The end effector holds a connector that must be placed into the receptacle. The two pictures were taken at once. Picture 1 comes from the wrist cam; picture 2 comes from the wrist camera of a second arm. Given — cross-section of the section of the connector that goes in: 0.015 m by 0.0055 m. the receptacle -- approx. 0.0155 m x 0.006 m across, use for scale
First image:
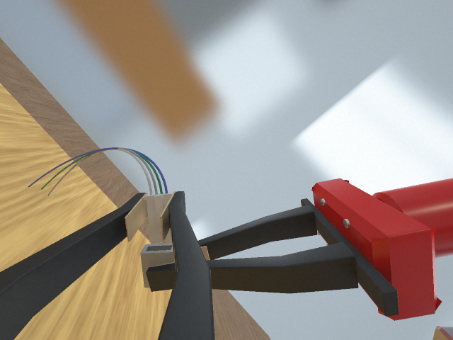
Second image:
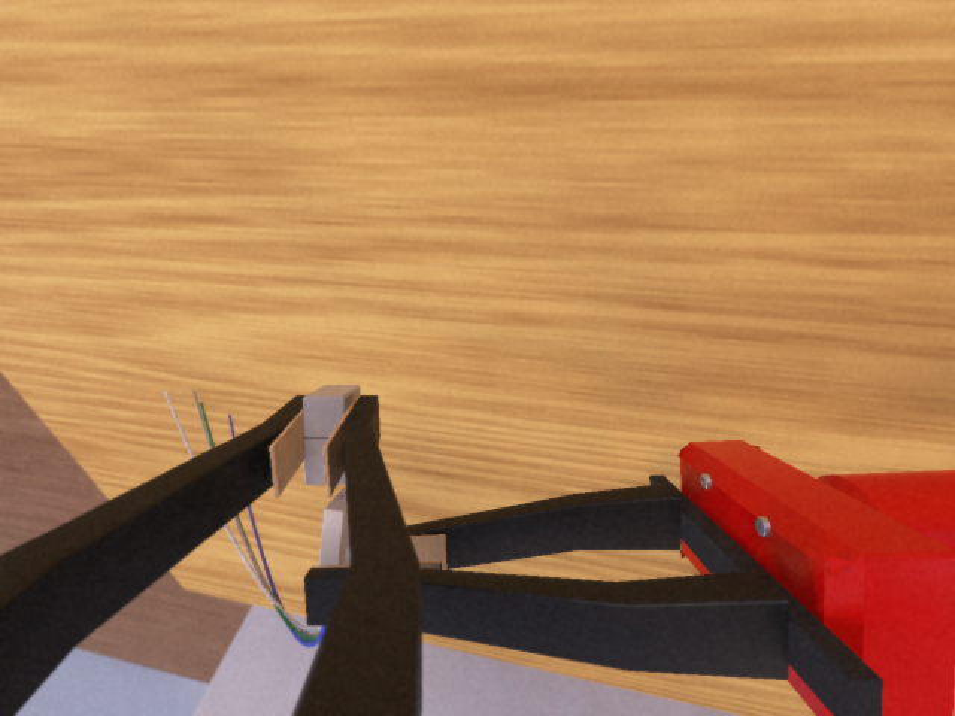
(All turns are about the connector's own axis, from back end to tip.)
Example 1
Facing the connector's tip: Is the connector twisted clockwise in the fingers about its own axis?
yes
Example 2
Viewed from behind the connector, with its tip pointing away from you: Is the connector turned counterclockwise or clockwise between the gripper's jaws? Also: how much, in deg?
counterclockwise, 5 degrees
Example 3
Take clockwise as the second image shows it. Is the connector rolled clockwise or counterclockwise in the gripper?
clockwise
